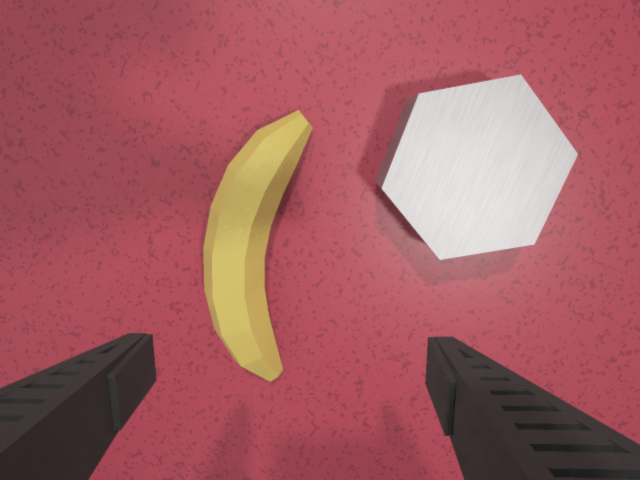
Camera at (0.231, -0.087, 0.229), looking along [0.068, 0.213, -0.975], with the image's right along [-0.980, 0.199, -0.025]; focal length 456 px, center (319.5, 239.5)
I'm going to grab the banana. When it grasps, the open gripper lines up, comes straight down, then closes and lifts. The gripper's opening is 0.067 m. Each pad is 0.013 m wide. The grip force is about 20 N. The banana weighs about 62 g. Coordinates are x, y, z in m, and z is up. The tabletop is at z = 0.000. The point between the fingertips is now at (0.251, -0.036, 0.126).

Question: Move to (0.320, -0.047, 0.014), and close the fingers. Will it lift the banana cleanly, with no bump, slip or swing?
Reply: No

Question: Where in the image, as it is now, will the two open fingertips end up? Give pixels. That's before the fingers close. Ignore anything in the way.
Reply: (103, 254) and (237, 255)

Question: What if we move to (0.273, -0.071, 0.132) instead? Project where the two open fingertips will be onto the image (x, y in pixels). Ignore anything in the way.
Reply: (11, 244) and (310, 246)

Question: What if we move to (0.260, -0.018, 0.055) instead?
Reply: (213, 318) and (376, 319)

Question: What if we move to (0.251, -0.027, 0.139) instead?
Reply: (147, 420) and (443, 425)

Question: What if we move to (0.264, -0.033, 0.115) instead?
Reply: (131, 357) and (373, 360)
